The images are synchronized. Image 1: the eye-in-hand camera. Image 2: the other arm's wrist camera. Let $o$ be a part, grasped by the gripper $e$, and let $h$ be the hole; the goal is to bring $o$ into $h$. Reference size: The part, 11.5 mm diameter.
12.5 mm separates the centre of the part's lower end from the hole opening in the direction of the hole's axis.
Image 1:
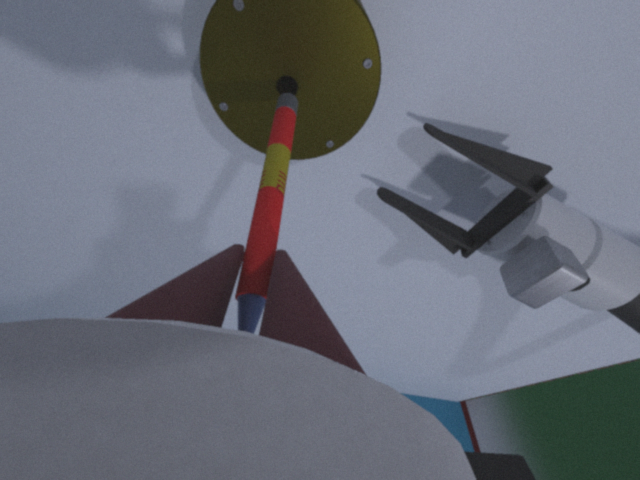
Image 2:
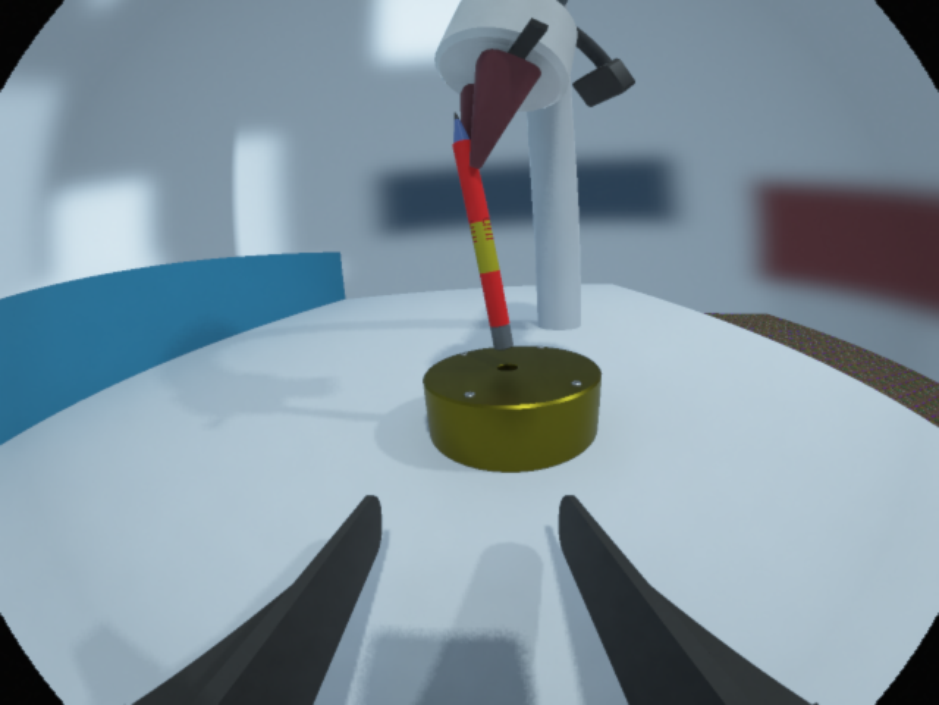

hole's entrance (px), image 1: (287, 87)
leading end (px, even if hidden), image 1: (288, 101)
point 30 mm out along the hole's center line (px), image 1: (283, 112)
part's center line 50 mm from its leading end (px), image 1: (277, 161)
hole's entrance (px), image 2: (507, 367)
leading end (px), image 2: (503, 347)
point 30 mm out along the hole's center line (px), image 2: (505, 316)
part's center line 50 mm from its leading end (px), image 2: (487, 260)
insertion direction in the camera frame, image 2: [0.07, 0.96, 0.27]
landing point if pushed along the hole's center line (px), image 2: (504, 368)
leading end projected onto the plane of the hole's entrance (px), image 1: (289, 92)

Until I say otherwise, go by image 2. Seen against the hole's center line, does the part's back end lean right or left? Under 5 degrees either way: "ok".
left

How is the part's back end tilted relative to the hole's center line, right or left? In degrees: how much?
left, 7.3 degrees

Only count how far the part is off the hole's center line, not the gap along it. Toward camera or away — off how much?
2.2 mm toward the camera.

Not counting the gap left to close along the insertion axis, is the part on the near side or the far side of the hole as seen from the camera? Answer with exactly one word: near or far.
near

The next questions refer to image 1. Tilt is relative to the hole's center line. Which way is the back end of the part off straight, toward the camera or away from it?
Away from the camera, by 7.0°.

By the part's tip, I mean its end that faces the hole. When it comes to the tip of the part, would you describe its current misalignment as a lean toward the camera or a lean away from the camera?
Toward
